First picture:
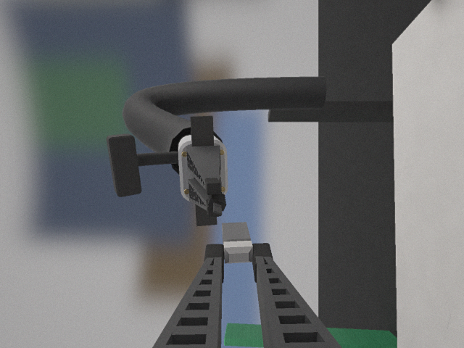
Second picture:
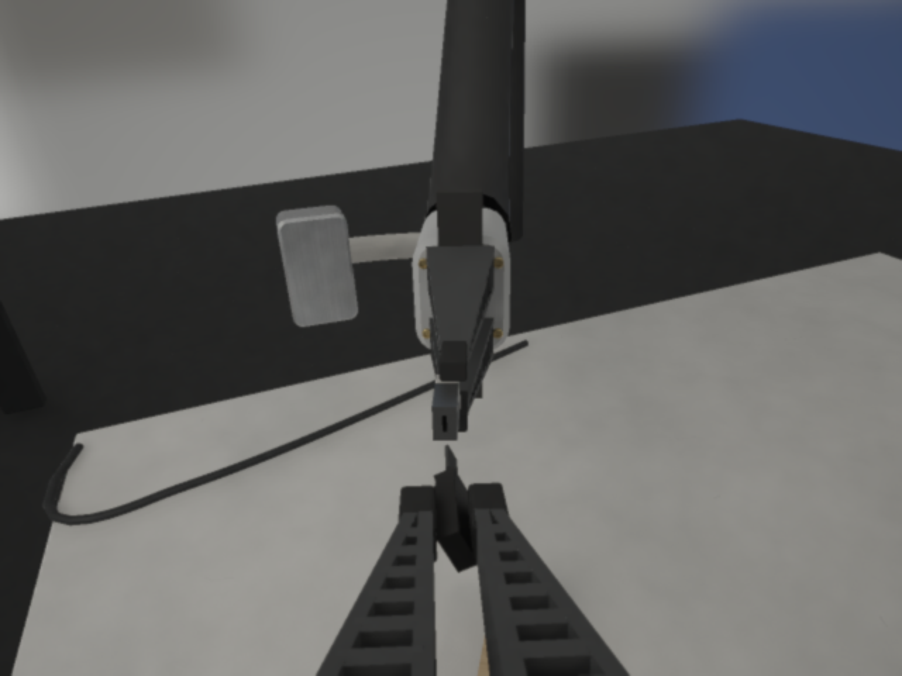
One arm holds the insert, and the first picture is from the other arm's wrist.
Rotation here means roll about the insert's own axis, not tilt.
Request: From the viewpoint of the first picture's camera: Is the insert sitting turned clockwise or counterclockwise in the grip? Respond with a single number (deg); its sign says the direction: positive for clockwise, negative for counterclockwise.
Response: 25
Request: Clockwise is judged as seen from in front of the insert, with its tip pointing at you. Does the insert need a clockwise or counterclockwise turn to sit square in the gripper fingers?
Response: Counterclockwise
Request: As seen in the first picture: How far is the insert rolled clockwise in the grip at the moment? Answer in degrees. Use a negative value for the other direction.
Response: 25
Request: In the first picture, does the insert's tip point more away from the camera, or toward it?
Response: Toward
